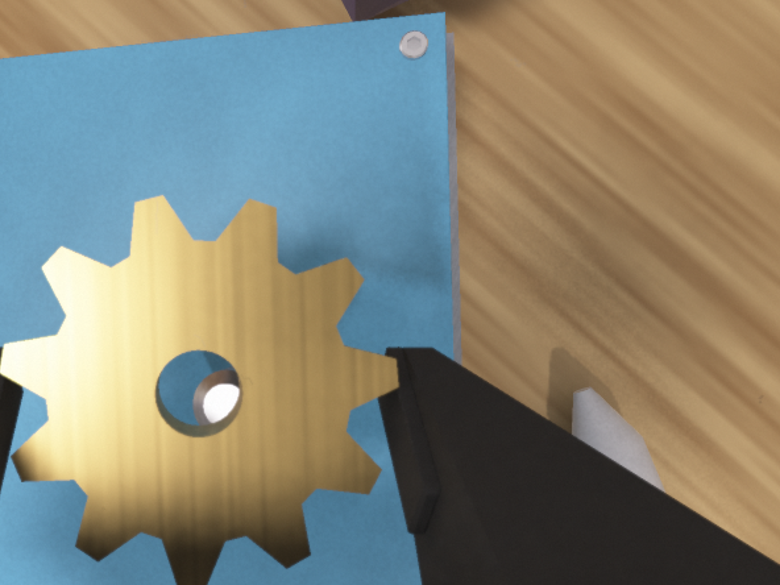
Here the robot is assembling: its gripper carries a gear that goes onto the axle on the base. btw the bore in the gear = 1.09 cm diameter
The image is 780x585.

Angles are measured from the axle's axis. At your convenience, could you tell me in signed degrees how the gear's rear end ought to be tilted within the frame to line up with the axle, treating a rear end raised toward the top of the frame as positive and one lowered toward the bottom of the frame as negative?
+2°
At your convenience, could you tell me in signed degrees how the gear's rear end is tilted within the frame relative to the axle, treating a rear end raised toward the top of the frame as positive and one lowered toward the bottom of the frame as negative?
-2°
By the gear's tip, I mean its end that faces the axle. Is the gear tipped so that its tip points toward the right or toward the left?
Its tip points toward the left.
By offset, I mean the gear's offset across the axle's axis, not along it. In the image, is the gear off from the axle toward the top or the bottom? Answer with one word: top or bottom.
top
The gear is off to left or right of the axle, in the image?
Left
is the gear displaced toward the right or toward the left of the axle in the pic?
toward the left
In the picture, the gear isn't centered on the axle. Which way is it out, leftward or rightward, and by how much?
Leftward, 2.6 mm
